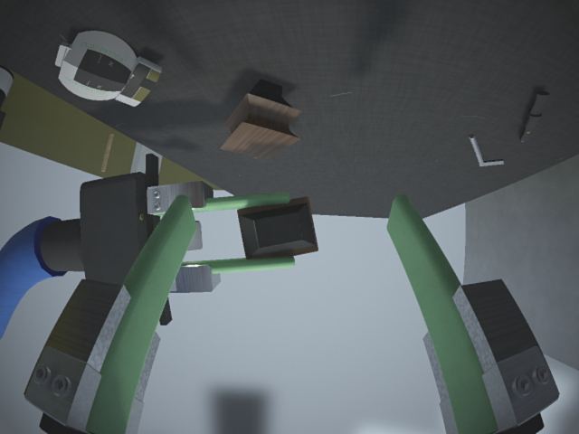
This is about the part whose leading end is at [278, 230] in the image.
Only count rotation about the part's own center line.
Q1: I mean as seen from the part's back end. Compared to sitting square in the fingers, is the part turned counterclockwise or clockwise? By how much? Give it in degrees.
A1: 6° clockwise

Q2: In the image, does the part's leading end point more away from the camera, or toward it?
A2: Toward

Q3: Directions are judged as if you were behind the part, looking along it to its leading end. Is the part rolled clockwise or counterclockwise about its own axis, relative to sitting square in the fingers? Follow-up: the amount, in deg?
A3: 6° clockwise

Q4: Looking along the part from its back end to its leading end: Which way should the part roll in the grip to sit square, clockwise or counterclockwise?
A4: Counterclockwise
